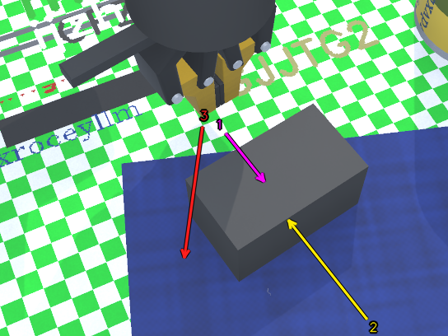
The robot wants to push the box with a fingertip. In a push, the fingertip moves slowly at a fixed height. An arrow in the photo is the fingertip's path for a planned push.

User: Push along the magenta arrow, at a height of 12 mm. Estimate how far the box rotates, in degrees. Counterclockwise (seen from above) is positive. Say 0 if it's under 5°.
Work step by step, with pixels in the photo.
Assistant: The push goes from (226, 134) to (263, 180).
In the photo, it goes mostly down.
The center of mass is at (276, 192). Projected to the push's height, it's at (275, 197).
The push's line passes through the center of mass.
Pushing down, through the center of mass, slides it with almost no turn.
Answer: 0
